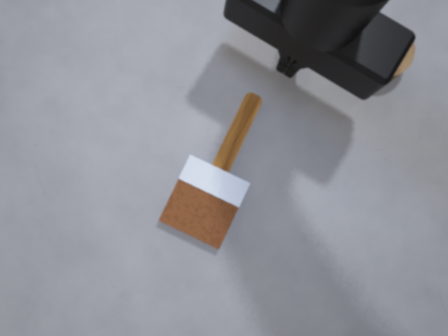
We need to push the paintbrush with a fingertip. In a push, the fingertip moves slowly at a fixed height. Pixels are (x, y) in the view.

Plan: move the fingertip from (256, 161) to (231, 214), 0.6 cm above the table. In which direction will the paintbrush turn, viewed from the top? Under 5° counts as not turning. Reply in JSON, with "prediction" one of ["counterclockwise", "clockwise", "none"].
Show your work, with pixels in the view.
In the view, it goes mostly down.
The center of mass is at (214, 180).
The push's line passes right of the center of mass.
Pushing down, right of the center of mass, turns it clockwise.
Answer: {"prediction": "clockwise"}
